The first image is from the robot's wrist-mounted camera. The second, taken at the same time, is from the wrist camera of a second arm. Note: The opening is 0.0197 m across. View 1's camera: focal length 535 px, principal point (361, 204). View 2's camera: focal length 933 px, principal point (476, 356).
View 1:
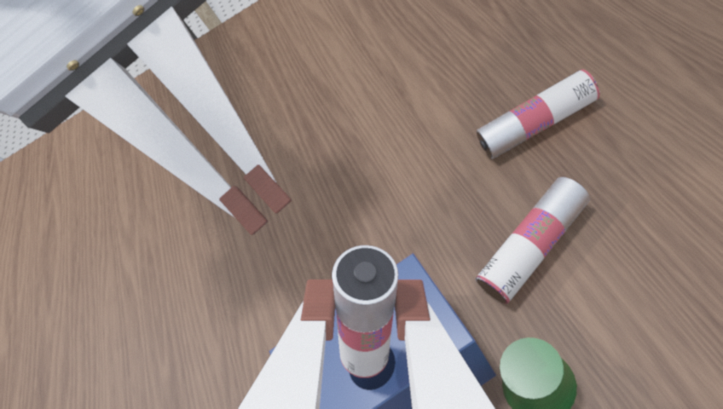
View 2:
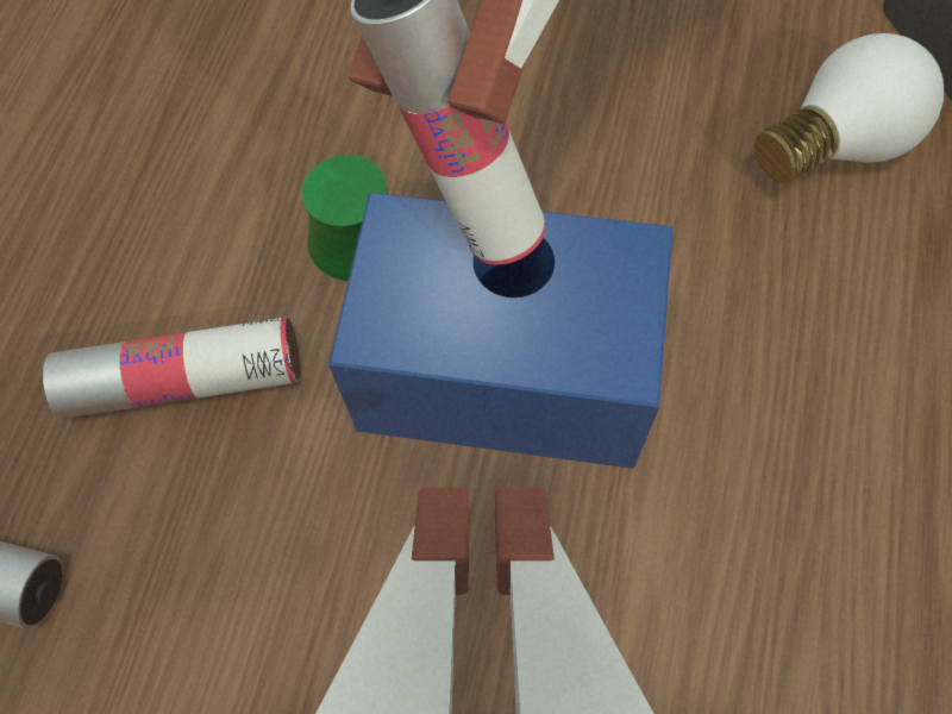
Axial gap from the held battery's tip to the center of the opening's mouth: 11.5 mm
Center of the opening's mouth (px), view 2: (513, 261)
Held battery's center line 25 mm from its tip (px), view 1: (364, 328)
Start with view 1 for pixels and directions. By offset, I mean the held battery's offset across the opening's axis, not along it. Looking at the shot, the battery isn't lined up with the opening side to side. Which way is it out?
Right
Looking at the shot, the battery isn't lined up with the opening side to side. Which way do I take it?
Left
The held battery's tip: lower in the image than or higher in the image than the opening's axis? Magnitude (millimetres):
0.5 mm higher
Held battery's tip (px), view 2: (507, 235)
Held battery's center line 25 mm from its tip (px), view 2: (471, 154)
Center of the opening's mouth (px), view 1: (371, 364)
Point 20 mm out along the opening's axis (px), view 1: (352, 348)
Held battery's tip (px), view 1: (364, 353)
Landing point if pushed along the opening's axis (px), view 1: (375, 362)
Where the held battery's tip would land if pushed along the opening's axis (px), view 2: (507, 260)
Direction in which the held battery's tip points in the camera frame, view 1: [0.00, 0.57, 0.82]
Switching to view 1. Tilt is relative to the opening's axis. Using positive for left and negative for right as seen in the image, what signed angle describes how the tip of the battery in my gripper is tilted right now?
21.7°
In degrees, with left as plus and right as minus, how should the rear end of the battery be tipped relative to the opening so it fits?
+21.7°
